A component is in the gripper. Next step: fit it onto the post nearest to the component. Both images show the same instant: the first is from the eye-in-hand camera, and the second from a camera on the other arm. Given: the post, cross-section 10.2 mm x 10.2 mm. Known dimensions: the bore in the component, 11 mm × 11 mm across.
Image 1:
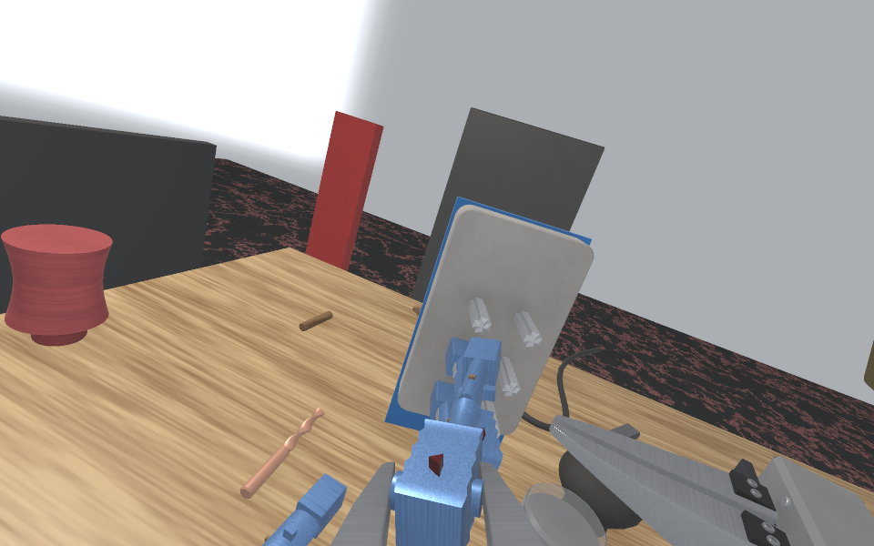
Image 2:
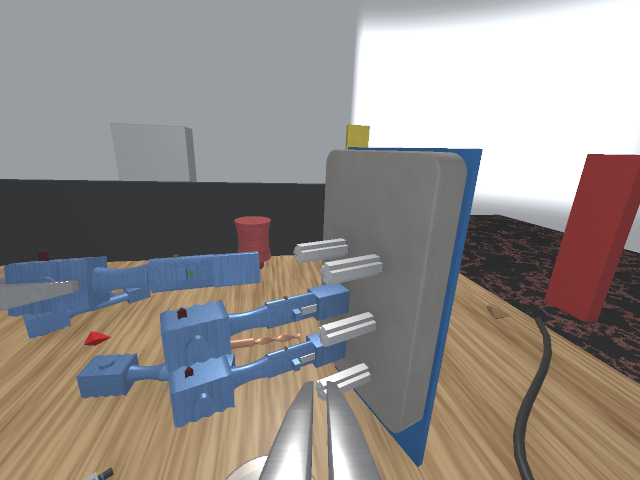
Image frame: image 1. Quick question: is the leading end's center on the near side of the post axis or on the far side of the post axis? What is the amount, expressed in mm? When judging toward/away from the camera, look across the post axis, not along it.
3.4 mm to the far side
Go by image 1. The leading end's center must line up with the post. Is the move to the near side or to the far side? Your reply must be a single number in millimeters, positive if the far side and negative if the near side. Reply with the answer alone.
-3.4
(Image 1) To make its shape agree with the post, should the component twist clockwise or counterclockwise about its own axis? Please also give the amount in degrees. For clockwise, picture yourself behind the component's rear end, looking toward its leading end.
17.3° clockwise
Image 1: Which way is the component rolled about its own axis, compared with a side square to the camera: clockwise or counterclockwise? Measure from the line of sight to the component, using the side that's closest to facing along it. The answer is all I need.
Counterclockwise
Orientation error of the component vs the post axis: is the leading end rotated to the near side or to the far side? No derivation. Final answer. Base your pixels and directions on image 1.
Far side
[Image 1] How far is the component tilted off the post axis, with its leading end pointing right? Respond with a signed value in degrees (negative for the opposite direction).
+14.1
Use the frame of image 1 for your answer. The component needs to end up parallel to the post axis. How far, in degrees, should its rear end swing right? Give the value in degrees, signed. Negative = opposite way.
+14.1
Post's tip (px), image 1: (482, 327)
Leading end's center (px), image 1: (485, 352)
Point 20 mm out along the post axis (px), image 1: (486, 344)
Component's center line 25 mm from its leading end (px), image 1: (477, 376)
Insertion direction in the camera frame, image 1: [0.00, -0.31, 0.95]
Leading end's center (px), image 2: (259, 266)
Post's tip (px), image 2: (295, 254)
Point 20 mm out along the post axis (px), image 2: (262, 259)
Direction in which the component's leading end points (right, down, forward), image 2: [0.97, -0.07, 0.23]
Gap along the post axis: 22.0 mm
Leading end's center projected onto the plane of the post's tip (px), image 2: (296, 260)
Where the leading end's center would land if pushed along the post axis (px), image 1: (481, 333)
